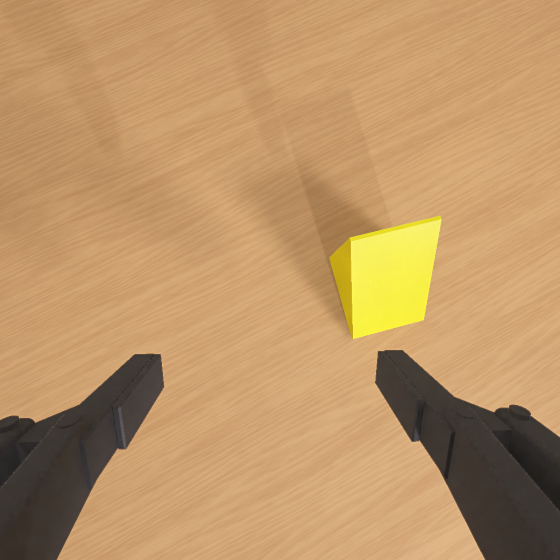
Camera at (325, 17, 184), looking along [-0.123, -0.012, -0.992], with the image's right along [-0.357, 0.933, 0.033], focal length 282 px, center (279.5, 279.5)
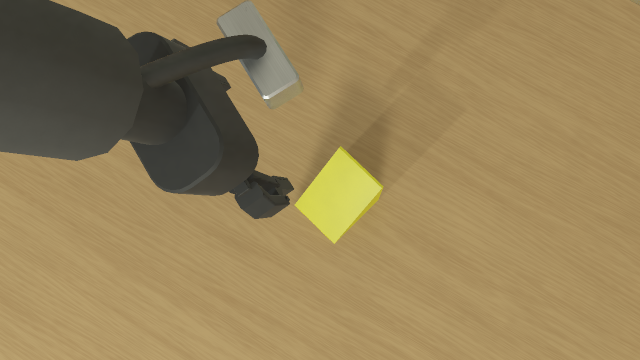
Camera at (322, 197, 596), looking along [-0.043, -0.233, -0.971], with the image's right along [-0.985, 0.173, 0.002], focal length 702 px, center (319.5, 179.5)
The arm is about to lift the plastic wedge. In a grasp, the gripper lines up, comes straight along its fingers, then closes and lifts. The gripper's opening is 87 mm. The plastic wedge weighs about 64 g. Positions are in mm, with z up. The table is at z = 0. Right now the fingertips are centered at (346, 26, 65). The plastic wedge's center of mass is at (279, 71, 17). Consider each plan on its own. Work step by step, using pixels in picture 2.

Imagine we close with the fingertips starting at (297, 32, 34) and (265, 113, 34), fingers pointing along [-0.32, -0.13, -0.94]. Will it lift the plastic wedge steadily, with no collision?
Open fingertips: (315, 146) and (371, 234)
Their height above the table: 34 mm
Way in: clear.
The fingers overlap it by 5 mm from their tips.
They meet a corner or a slope.
That's too steep for friction to hold.
Answer: No.

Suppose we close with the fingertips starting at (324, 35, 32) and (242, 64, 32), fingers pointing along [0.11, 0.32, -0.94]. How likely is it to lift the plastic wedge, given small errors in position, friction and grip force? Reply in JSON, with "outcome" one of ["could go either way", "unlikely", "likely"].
Open fingertips: (283, 155) and (386, 172)
Their height above the table: 32 mm
Way in: clear.
The fingers overlap it by 20 mm from their tips.
They meet a corner or a slope.
That's too steep for friction to hold.
Answer: {"outcome": "unlikely"}
